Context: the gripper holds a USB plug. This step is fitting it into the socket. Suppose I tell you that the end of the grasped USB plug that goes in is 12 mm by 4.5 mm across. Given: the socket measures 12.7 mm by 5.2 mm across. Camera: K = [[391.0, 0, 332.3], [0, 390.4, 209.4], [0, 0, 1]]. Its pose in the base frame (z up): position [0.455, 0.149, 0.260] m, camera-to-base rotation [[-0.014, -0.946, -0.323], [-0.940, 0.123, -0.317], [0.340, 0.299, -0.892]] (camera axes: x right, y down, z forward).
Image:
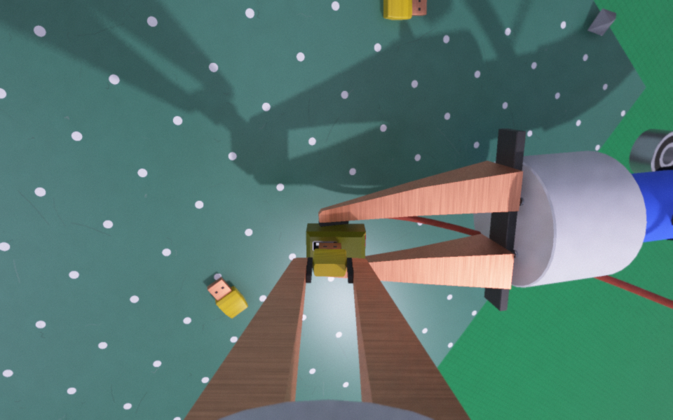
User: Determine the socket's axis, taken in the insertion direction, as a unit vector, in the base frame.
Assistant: [-0.03, -0.34, -0.94]
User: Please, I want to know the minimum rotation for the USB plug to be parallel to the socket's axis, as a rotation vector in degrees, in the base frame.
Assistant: [0, 0, 0]
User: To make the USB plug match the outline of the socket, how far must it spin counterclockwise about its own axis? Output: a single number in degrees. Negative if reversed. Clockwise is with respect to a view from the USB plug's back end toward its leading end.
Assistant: 0
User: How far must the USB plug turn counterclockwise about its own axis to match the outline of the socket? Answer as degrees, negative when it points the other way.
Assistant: 0
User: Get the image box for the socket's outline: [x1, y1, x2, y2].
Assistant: [313, 241, 336, 250]
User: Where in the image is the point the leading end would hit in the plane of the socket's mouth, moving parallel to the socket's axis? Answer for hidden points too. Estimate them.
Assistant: x=330, y=245
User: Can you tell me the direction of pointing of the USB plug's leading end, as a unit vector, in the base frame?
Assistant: [-0.03, -0.34, -0.94]
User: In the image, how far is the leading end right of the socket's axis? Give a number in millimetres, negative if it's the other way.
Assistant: 2.8
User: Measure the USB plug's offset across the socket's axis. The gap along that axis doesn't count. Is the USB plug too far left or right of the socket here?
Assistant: right
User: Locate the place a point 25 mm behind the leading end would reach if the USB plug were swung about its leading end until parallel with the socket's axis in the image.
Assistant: x=329, y=266
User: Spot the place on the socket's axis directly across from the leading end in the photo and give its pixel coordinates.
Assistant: x=324, y=246
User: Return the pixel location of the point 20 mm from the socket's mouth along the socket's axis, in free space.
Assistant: x=324, y=261
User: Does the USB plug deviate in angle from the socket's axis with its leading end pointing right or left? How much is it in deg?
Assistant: 0 degrees
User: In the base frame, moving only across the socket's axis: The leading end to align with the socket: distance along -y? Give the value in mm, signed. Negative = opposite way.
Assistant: -2.6
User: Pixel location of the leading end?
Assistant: x=330, y=246
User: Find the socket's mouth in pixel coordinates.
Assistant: x=325, y=246
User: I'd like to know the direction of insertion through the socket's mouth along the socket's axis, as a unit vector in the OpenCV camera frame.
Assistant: [0.00, -0.29, 0.96]
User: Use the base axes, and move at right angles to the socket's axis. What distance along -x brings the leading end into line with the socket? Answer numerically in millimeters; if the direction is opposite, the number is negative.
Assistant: 0.2
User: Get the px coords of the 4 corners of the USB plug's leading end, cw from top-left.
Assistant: x=319, y=242, x=341, y=242, x=341, y=250, x=319, y=250
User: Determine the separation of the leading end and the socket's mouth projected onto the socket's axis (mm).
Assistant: 1.0 mm
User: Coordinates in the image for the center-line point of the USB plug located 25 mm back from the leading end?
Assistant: x=329, y=266
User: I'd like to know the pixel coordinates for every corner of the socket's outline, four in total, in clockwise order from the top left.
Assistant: x=313, y=241, x=336, y=241, x=336, y=250, x=313, y=250
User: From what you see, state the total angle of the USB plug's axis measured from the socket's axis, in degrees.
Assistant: 0 degrees
